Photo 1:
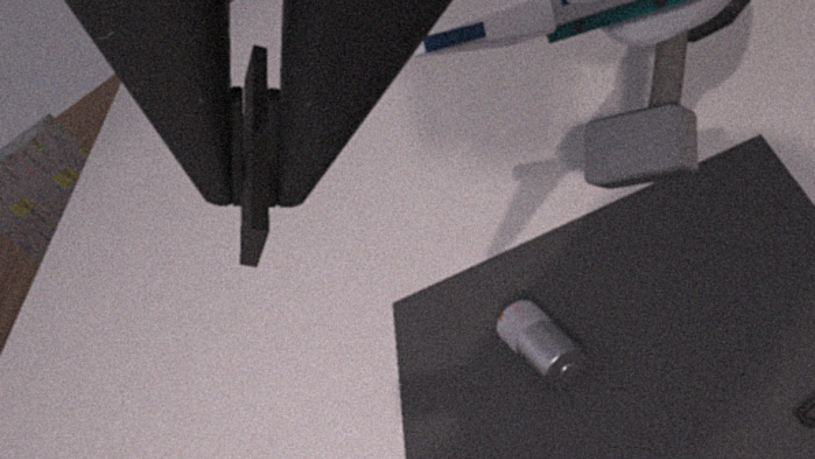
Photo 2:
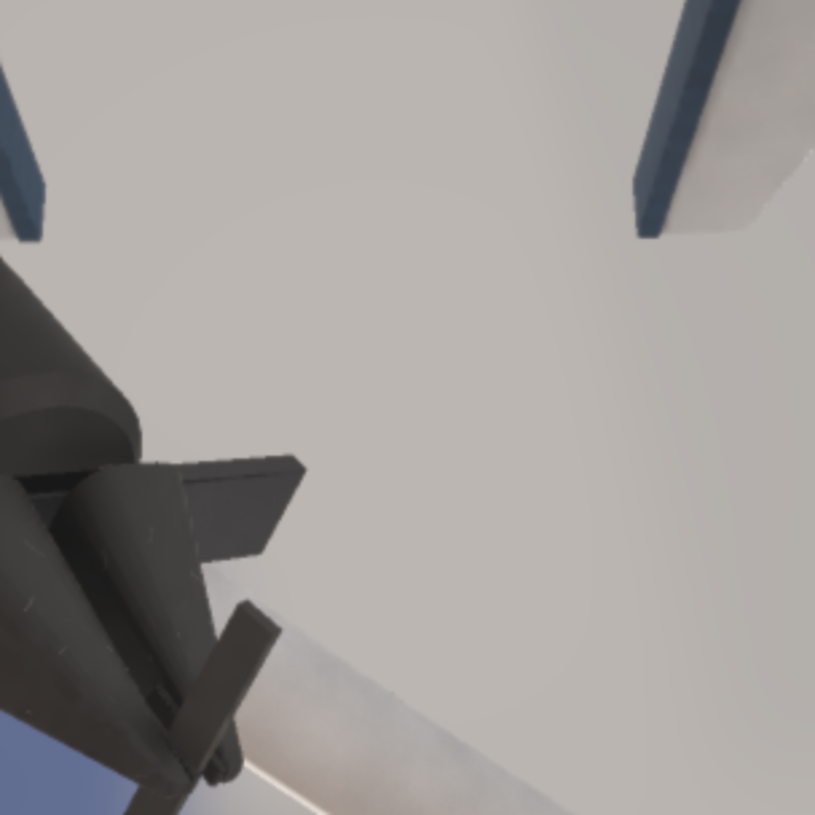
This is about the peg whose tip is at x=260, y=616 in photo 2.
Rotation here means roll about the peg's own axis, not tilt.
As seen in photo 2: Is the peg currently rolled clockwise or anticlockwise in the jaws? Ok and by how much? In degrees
13° anticlockwise

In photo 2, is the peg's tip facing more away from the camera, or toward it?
toward

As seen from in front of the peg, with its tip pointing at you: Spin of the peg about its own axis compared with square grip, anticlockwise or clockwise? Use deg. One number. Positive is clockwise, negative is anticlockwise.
-13
